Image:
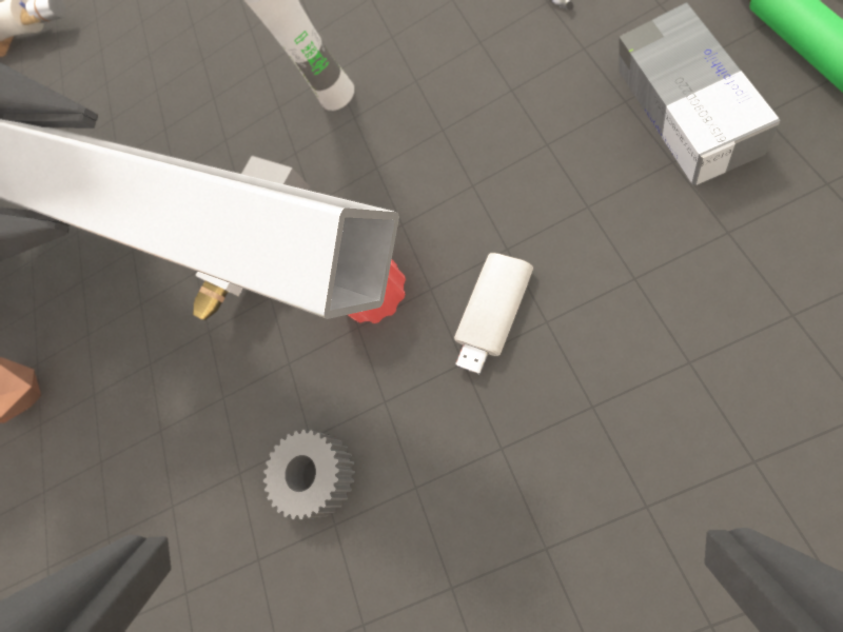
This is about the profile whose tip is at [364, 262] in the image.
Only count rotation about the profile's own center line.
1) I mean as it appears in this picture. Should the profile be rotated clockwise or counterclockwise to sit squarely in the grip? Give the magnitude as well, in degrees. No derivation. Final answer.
17° clockwise
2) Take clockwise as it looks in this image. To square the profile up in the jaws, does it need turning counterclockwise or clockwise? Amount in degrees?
17° clockwise
